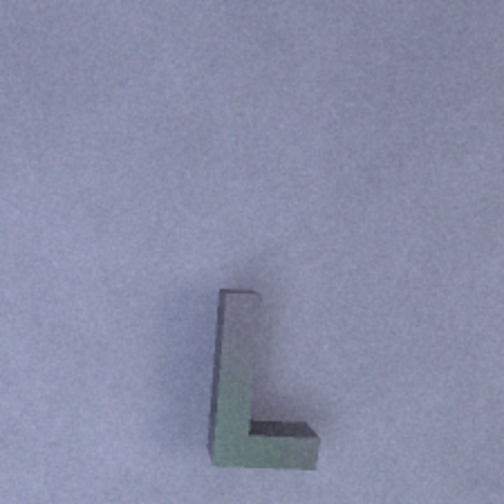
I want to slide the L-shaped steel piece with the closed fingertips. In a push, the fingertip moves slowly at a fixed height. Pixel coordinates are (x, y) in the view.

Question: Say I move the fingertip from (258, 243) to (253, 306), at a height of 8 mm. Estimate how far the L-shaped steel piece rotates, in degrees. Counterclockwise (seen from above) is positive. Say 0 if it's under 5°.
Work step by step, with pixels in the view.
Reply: In the view, it goes mostly down.
The center of mass is at (246, 398).
The push's line passes through the center of mass.
Pushing down, through the center of mass, slides it with almost no turn.
Answer: 0
